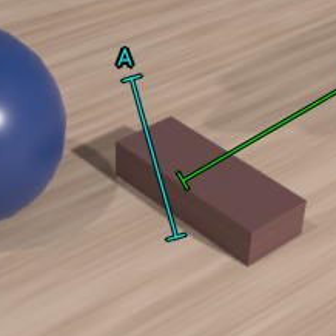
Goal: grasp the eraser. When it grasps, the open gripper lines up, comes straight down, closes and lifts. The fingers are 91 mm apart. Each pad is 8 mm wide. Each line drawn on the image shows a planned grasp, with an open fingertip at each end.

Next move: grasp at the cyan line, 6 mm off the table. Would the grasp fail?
Yes.
